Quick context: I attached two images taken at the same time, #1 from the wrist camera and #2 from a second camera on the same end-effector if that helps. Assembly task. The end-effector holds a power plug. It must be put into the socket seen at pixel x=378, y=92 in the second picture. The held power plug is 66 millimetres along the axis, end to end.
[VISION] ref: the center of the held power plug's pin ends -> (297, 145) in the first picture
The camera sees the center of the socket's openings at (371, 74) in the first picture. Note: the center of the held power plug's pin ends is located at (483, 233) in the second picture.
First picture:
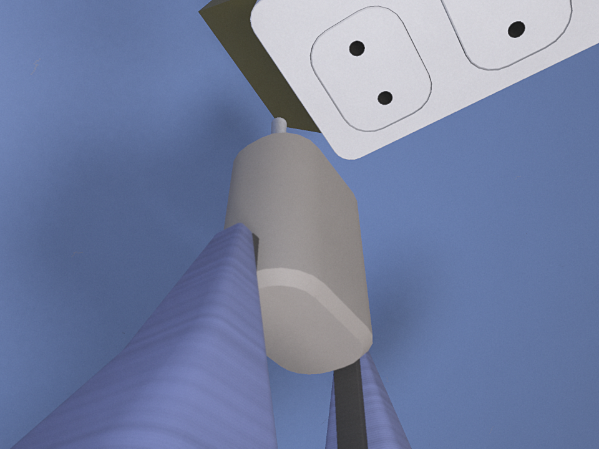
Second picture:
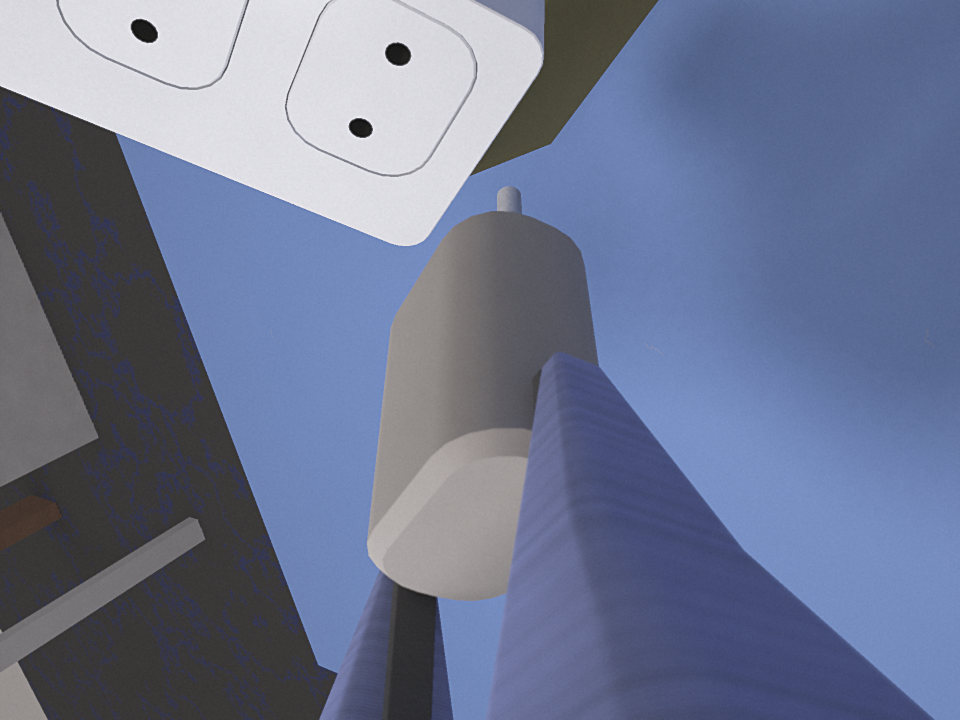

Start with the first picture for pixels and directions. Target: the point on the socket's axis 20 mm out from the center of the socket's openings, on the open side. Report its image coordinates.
(373, 102)

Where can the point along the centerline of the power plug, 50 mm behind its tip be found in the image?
(296, 276)

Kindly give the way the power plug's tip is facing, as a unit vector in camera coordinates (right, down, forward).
[0.00, -0.71, 0.70]

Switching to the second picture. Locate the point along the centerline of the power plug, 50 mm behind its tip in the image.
(484, 442)

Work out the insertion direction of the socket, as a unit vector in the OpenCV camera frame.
[0.06, -0.79, 0.61]

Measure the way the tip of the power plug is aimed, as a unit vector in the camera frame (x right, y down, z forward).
[0.00, -0.71, 0.70]

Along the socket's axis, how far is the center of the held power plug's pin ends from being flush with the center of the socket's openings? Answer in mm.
24.5 mm

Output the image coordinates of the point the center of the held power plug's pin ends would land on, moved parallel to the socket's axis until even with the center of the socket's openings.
(490, 149)

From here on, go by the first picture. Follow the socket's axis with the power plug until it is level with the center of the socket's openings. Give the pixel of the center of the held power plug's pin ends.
(303, 108)

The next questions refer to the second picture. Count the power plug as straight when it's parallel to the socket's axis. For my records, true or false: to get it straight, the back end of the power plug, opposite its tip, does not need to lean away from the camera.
False

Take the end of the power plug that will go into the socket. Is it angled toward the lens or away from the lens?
Away from the lens

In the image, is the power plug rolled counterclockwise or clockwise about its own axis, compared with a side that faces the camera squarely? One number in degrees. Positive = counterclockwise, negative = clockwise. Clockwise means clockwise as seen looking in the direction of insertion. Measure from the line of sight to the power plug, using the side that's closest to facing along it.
-28.5

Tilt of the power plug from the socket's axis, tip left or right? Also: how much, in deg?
Left, 2.0 degrees

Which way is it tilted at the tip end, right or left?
left

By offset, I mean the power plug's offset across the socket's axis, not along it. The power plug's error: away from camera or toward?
Away from the camera.

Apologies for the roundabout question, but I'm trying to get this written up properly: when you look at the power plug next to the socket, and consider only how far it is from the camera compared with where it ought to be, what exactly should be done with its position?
Move it closer to the camera

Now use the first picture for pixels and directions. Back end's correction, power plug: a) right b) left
b

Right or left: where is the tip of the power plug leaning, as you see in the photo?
left

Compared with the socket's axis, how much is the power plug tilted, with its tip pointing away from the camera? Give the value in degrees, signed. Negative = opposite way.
-6.3
